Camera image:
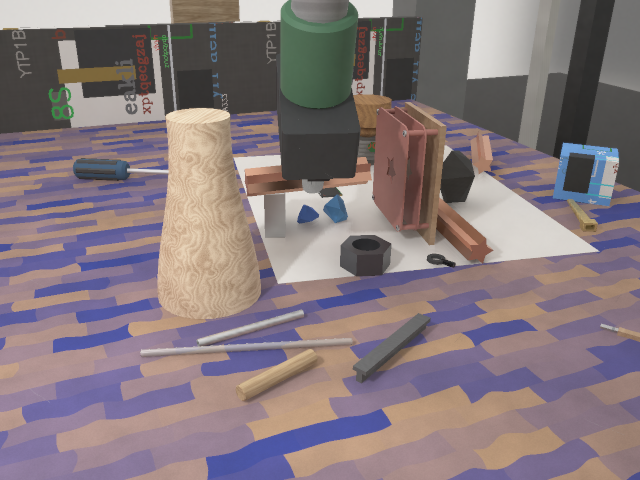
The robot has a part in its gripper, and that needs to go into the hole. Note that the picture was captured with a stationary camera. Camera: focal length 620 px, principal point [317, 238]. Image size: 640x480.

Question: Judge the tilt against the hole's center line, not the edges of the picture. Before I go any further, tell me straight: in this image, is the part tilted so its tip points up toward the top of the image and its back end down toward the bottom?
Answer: Yes
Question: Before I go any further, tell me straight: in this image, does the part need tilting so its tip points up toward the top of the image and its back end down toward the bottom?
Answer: No
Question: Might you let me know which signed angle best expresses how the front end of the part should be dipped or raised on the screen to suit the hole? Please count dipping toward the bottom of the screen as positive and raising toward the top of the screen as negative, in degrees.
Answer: +2.6°
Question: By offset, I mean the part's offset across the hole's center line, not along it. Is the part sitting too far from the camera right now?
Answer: No
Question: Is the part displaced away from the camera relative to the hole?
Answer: No
